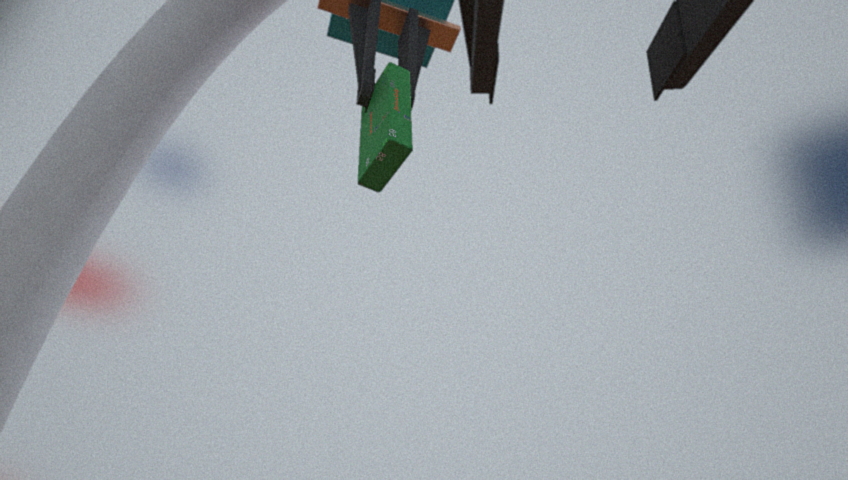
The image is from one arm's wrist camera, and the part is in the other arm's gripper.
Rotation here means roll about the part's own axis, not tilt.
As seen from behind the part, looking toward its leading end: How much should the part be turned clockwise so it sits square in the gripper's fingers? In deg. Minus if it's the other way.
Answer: 12

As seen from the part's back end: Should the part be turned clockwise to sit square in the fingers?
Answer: Yes
